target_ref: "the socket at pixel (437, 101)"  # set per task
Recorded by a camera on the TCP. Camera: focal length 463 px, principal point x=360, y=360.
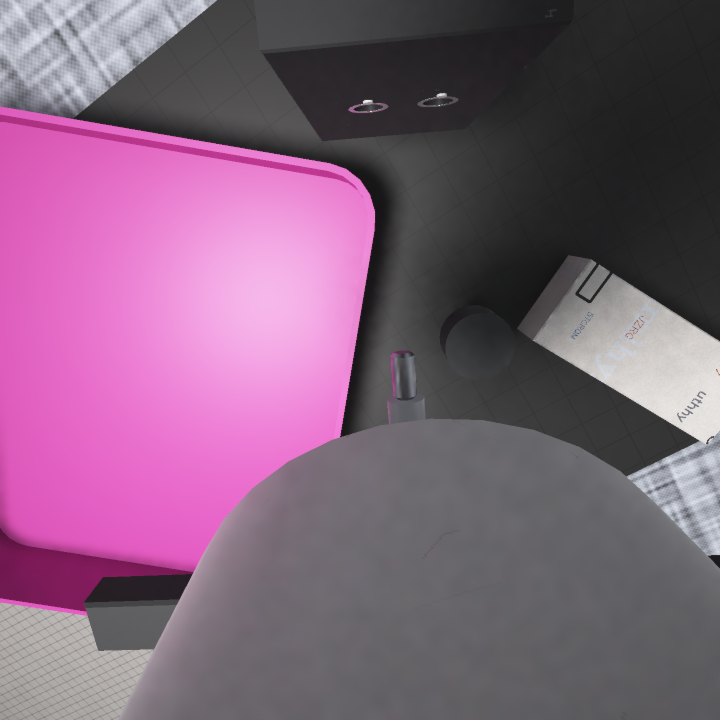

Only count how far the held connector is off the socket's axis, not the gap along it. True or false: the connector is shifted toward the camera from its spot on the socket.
True
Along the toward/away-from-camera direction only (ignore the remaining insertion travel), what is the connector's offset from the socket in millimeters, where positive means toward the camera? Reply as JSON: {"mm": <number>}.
{"mm": 7.2}
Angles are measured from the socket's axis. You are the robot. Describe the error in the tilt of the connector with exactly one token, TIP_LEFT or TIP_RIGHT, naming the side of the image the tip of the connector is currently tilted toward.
TIP_LEFT
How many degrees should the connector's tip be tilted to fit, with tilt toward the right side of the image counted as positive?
2°
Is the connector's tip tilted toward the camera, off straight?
No.
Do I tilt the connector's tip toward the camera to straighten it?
Yes.
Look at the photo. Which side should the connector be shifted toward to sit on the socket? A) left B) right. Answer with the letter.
B
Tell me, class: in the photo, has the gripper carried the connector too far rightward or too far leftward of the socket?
It has carried it too far leftward.
